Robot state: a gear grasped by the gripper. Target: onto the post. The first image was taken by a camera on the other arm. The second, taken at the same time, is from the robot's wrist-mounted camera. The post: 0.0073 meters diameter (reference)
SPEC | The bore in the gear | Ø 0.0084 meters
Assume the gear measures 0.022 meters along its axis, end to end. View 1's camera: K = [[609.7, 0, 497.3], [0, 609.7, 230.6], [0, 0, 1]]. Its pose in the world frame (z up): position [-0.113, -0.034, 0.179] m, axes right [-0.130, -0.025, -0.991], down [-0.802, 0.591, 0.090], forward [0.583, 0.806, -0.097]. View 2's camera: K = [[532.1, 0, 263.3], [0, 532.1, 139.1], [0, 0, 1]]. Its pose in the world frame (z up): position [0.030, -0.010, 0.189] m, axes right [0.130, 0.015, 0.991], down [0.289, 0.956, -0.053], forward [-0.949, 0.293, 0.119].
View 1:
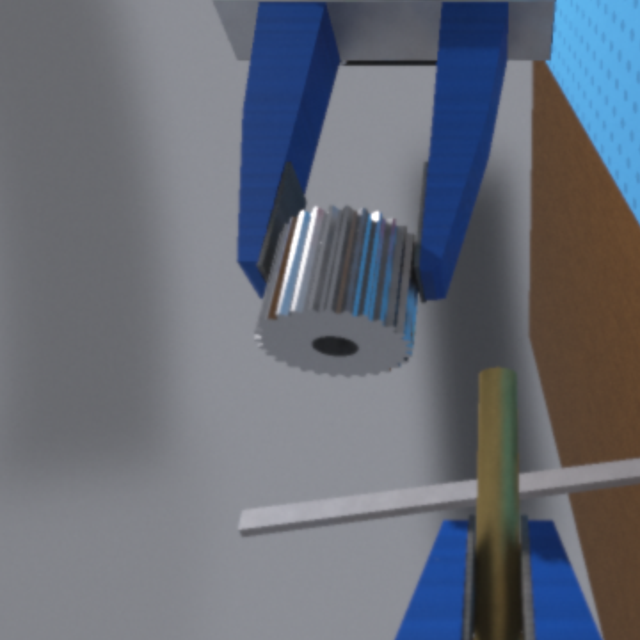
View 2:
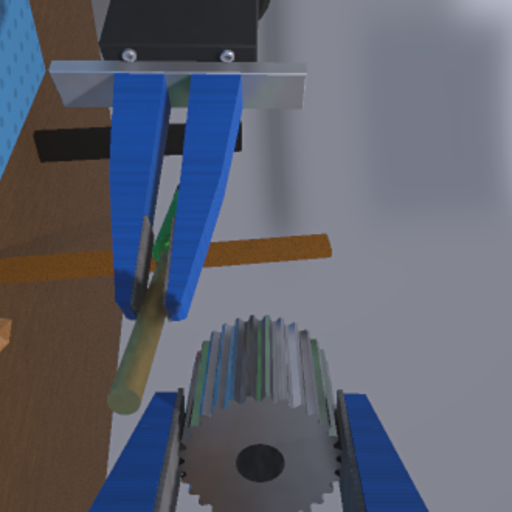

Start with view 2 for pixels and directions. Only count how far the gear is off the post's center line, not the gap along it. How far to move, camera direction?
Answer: 14 mm away from the camera.

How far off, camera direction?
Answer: 14 mm too close to the camera.

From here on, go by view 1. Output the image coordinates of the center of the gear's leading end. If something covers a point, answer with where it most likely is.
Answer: [335, 346]

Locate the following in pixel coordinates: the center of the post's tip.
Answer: [498, 375]

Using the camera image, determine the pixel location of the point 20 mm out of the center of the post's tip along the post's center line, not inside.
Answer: [498, 286]

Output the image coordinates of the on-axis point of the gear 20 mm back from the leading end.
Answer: [350, 255]

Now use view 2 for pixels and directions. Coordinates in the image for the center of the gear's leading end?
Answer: [261, 372]

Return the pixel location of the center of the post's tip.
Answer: [123, 401]

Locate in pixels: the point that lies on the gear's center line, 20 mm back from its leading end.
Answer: [260, 455]

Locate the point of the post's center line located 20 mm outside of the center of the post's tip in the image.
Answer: [95, 486]

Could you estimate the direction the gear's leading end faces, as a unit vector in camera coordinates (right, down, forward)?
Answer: [0.00, -0.29, 0.96]

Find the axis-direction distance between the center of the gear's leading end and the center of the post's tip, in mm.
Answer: 2 mm

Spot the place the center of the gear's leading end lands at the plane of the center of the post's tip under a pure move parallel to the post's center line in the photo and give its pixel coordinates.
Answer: [261, 367]

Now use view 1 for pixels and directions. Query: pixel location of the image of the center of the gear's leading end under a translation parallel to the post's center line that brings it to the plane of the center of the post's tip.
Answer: [333, 354]

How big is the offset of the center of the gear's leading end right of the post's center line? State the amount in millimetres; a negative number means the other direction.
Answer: -31

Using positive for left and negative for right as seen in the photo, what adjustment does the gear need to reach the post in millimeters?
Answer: -31 mm
